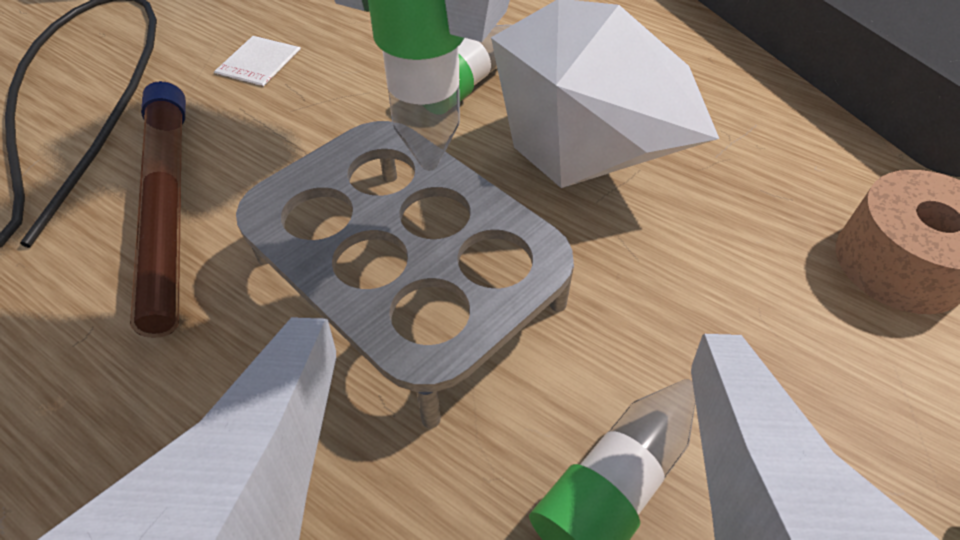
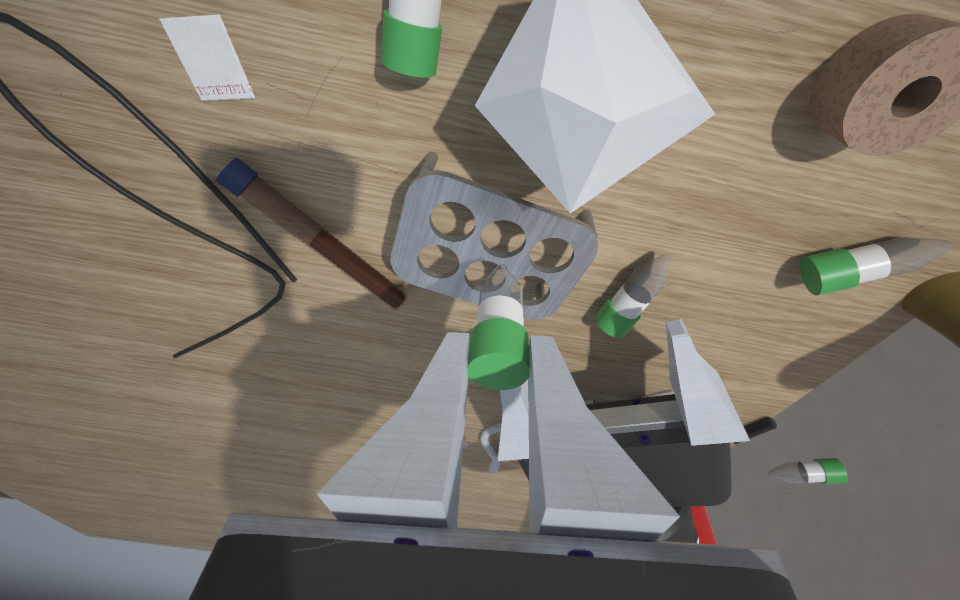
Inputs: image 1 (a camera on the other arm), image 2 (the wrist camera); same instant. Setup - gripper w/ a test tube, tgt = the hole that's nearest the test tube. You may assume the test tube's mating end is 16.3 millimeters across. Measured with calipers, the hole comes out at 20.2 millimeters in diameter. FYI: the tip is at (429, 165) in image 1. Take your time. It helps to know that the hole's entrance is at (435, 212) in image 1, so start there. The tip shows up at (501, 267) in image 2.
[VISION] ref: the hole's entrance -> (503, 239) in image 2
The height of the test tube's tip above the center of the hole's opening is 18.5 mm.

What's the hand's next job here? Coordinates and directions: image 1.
It's lined up and straight, so guide it straight in.
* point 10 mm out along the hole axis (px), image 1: (432, 186)
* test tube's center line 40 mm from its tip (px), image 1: (418, 22)
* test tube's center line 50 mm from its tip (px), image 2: (498, 367)
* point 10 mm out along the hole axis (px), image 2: (502, 253)
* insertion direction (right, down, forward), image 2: [0.07, -0.69, 0.72]
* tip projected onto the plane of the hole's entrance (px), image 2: (503, 241)
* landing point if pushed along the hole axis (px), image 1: (433, 214)
